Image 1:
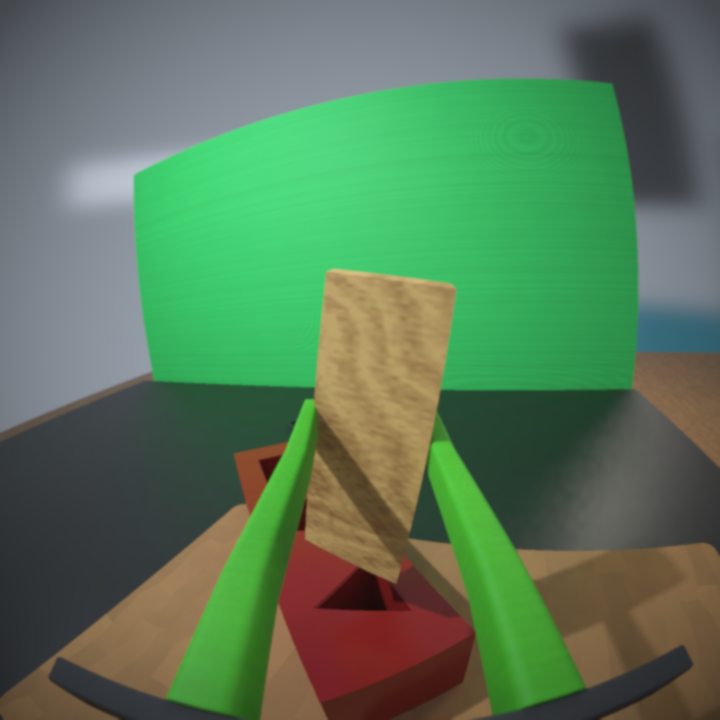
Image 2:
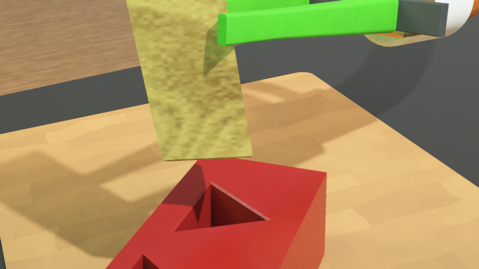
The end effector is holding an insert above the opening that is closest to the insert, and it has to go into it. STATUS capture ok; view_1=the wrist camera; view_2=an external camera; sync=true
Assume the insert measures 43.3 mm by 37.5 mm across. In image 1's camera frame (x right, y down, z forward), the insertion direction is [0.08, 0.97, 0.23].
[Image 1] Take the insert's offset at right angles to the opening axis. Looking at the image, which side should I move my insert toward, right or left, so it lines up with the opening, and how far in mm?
Left, 0.7 mm
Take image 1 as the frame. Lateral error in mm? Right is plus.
0.7 mm
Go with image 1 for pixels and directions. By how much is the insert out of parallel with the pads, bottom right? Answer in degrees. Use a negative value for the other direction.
-6.5
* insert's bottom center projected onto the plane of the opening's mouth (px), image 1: (368, 593)
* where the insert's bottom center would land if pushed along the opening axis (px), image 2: (219, 207)
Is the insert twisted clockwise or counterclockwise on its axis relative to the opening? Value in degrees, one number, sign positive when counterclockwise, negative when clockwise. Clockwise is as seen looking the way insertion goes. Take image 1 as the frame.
-24.7
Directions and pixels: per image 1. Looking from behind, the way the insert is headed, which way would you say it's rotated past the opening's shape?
Clockwise.
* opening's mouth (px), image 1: (366, 589)
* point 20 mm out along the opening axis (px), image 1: (363, 562)
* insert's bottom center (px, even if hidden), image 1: (363, 547)
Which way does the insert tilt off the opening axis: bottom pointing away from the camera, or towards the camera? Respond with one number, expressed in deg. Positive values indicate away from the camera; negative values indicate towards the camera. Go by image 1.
1.2
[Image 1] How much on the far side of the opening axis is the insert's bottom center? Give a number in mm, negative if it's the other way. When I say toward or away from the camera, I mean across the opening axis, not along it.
-2.2
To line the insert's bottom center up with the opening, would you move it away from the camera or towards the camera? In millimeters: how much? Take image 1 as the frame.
away, 2.2 mm
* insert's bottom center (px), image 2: (215, 149)
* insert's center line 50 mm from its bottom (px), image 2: (195, 43)
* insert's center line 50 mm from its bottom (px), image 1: (379, 447)
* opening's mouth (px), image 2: (217, 209)
